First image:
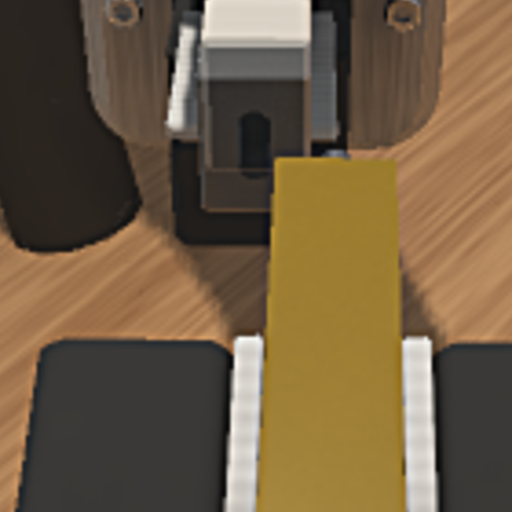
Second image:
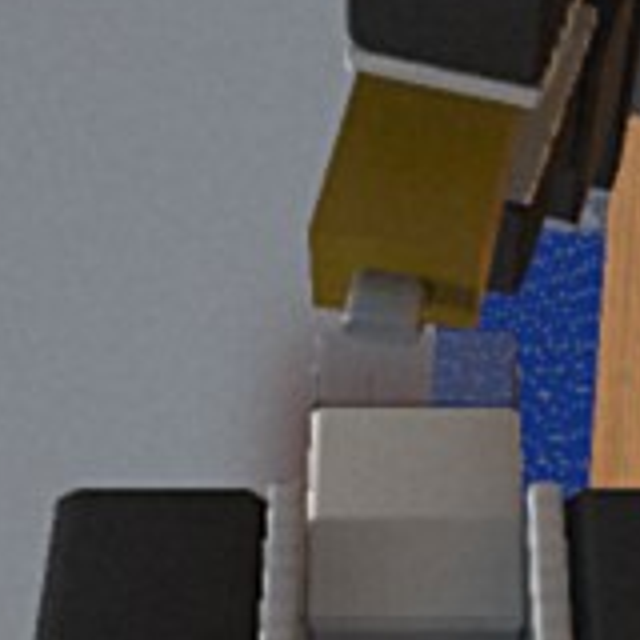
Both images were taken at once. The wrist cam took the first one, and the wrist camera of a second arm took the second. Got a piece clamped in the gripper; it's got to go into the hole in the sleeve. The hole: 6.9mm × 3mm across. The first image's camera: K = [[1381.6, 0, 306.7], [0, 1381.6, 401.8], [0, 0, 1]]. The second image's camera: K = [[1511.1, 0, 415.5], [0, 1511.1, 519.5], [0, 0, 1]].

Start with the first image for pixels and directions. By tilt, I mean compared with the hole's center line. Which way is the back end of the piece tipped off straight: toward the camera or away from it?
The back end is tipped away from the camera.

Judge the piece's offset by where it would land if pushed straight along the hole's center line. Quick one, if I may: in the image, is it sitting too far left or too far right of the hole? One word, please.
right

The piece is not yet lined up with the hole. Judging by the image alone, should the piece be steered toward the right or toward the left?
Toward the left

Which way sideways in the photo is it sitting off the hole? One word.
right

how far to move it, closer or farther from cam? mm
farther, 2.9 mm

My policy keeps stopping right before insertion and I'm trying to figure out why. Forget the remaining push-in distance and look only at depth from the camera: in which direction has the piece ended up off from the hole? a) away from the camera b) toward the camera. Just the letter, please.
b
